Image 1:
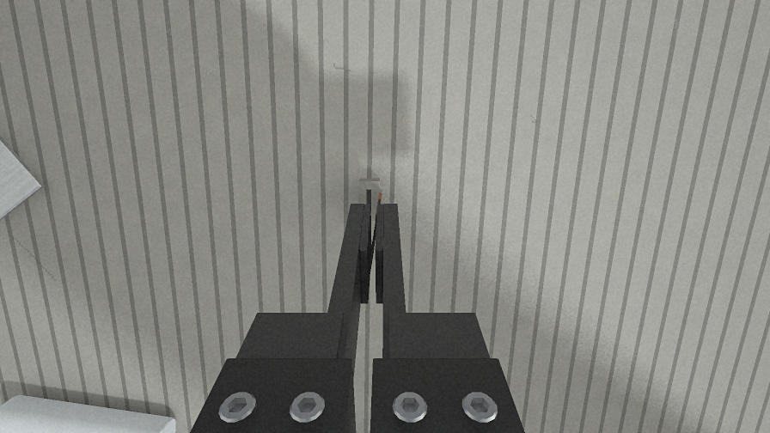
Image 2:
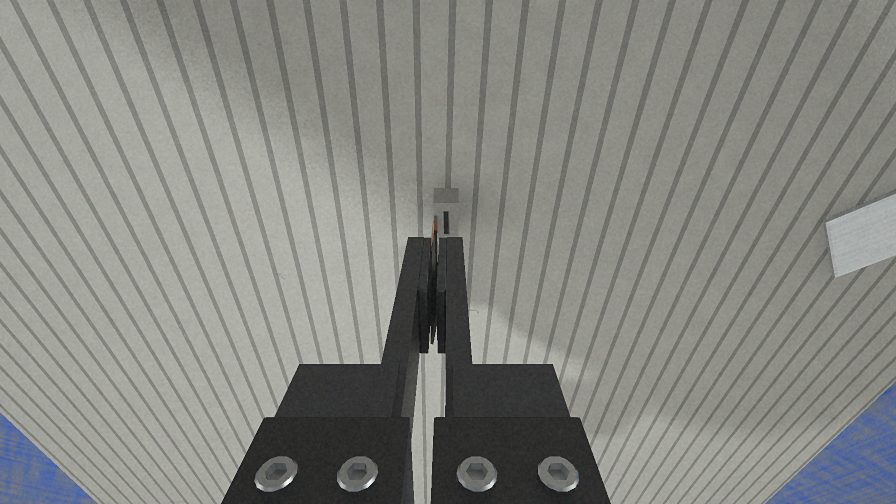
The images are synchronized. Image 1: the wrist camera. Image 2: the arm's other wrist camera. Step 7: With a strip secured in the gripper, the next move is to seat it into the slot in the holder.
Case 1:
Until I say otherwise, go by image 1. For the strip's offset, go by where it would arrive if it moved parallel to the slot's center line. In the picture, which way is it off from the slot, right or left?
right
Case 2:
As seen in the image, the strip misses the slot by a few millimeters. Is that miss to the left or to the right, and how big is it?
To the right, 3.6 mm
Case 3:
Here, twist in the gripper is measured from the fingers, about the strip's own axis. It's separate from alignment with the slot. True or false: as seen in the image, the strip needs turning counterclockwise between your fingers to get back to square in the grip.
True
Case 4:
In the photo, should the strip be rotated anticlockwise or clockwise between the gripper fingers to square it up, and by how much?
It should be rotated 9° anticlockwise between the fingers.
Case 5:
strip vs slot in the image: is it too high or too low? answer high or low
high
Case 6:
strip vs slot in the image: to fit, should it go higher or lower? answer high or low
low
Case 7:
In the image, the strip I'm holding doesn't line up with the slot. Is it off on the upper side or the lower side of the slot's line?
upper
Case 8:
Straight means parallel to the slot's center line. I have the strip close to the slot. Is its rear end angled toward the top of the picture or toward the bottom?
Bottom
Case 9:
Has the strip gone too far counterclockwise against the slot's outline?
No
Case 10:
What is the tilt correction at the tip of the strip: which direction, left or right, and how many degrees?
Left, 2°
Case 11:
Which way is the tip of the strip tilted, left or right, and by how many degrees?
Right, 2 degrees
